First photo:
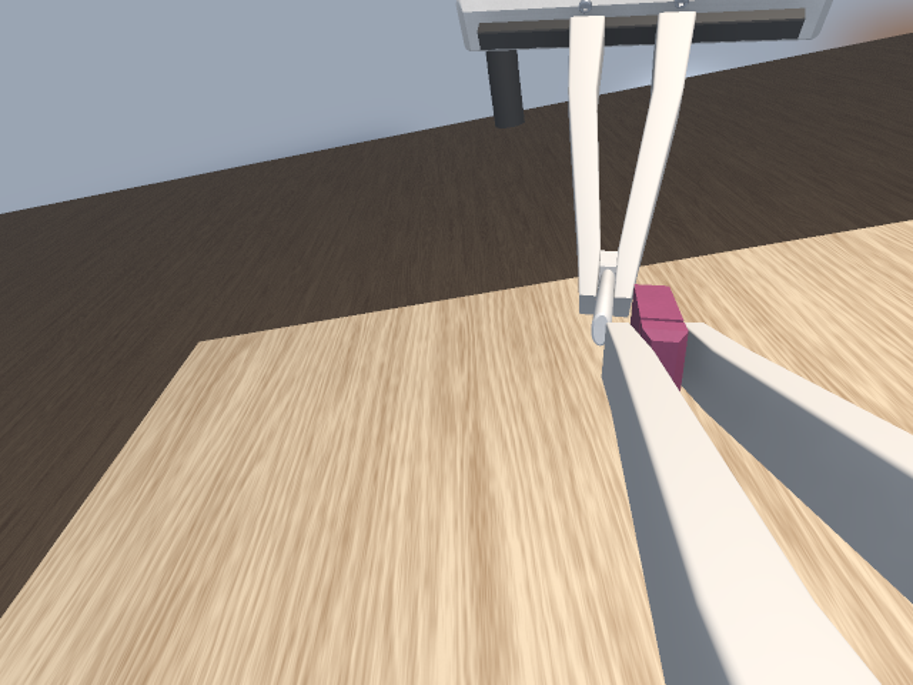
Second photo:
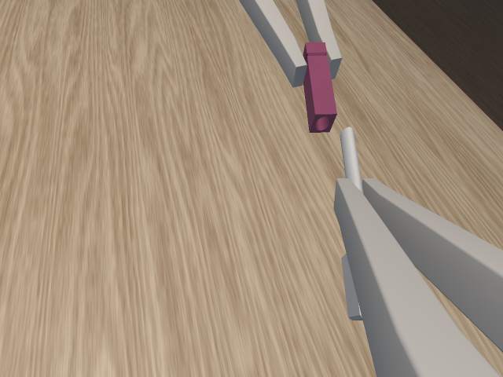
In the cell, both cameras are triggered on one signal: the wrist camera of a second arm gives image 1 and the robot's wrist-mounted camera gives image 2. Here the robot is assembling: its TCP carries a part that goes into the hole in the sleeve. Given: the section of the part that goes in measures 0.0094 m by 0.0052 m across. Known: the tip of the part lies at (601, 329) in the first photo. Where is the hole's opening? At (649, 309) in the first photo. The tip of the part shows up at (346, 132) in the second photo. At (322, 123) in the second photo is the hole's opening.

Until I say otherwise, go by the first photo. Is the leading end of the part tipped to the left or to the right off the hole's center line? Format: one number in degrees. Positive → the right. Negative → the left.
-2
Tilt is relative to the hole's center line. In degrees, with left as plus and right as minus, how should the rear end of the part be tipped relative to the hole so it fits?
+2°
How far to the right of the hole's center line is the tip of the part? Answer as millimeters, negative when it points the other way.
-12.4
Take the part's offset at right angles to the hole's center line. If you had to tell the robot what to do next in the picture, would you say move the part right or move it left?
I'd say move it right.
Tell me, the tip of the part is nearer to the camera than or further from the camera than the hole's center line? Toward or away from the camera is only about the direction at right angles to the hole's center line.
further
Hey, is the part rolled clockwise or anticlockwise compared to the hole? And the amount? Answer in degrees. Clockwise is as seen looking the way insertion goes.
0 degrees
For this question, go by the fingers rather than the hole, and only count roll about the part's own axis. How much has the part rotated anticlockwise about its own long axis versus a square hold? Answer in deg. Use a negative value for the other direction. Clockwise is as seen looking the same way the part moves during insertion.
0
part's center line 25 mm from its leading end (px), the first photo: (604, 303)
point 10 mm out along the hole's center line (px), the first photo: (646, 299)
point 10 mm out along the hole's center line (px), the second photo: (325, 145)
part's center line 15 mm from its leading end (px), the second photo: (351, 163)
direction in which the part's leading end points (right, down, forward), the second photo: [0.00, -0.91, 0.41]
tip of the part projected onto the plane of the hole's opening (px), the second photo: (346, 132)
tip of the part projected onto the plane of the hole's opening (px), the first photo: (600, 330)
